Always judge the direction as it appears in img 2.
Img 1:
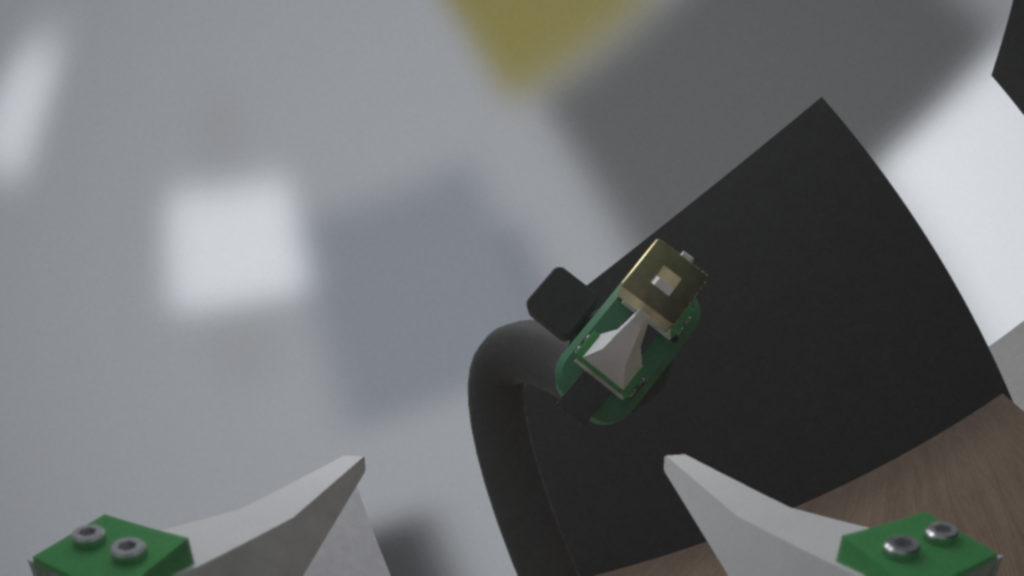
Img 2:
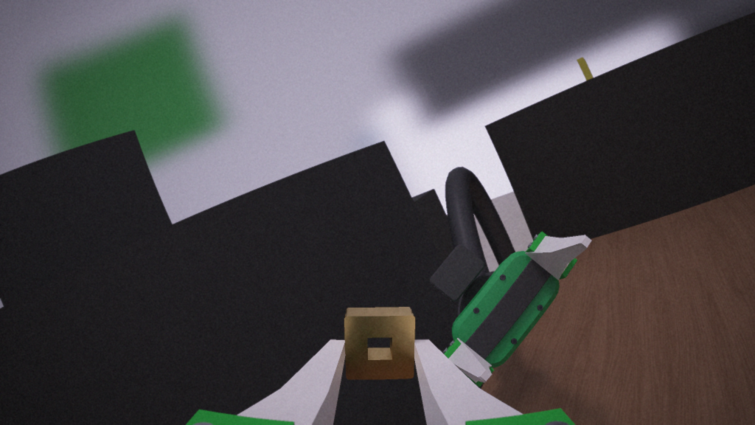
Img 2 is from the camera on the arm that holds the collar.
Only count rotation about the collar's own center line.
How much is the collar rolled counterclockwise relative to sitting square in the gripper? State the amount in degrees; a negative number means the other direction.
0
